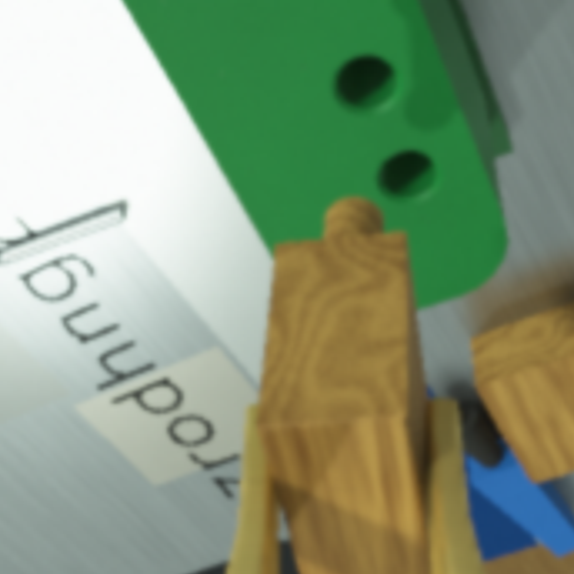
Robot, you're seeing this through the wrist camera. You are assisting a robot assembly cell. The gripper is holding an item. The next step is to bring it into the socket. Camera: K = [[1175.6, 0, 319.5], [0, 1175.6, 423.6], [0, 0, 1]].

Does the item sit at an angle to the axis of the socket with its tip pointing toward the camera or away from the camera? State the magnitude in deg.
1.1° toward

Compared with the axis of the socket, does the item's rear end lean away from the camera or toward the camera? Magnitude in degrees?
1.1° away

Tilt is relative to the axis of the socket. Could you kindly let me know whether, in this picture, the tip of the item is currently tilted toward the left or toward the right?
The tip is tilted toward the right.

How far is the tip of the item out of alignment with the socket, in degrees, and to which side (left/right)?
2.6 degrees, right

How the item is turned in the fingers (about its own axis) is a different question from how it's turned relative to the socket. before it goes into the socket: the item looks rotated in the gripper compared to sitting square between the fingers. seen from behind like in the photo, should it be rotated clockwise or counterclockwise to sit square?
clockwise

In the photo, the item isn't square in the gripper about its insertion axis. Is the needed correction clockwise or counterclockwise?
Clockwise

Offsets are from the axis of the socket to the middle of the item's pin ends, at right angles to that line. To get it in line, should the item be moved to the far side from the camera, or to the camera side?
To the camera side, 4 mm.

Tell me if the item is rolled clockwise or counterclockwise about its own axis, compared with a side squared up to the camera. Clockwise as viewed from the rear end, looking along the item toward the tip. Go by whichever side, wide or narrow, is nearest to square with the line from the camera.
counterclockwise

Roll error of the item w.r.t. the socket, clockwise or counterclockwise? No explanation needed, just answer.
clockwise

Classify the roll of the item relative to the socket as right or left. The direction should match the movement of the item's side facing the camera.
right

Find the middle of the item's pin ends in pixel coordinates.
(363, 267)

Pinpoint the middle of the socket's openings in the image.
(388, 132)

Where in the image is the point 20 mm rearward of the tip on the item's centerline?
(360, 373)

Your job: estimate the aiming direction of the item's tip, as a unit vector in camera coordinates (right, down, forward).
[0.04, -0.75, 0.66]

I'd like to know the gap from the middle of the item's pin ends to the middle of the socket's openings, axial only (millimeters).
25

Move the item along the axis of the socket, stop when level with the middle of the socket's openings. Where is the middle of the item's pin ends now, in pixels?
(359, 159)

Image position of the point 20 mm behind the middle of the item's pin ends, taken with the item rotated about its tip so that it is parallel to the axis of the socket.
(367, 370)
